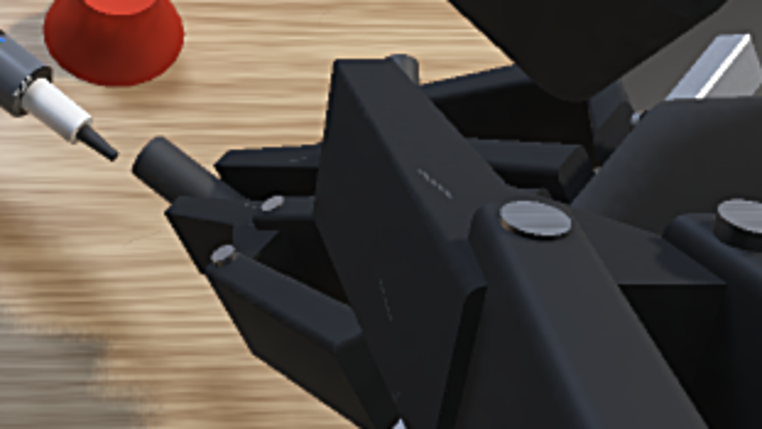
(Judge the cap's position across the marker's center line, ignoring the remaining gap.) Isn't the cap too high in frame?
Yes

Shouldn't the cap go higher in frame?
No

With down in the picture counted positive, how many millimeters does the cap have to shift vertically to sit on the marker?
4.9 mm
